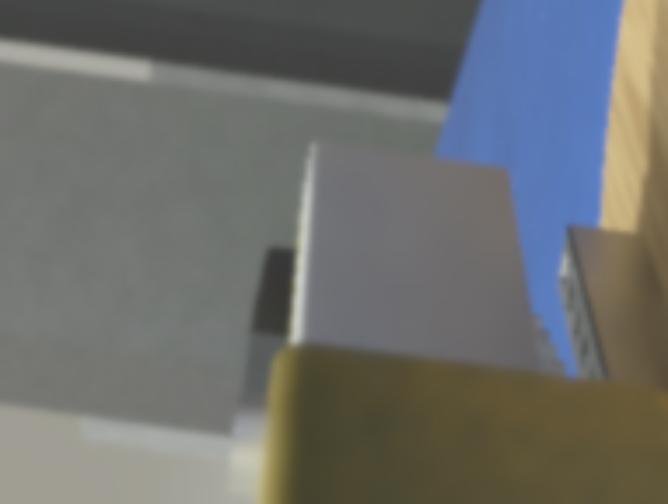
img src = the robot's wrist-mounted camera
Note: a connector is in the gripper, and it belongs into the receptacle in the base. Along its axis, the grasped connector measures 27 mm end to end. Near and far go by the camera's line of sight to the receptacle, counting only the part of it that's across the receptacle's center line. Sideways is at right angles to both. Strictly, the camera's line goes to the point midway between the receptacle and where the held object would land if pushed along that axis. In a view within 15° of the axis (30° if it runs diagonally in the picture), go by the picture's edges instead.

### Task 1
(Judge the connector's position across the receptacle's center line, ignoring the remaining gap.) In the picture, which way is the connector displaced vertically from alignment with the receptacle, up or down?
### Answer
Down

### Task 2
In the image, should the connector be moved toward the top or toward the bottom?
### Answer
Top

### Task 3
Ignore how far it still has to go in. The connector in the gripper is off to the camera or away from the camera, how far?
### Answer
To the camera, 5.0 mm.

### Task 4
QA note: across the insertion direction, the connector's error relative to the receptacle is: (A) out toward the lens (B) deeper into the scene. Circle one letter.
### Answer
A

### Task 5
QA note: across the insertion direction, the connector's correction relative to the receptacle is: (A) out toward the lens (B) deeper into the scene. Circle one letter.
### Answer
B
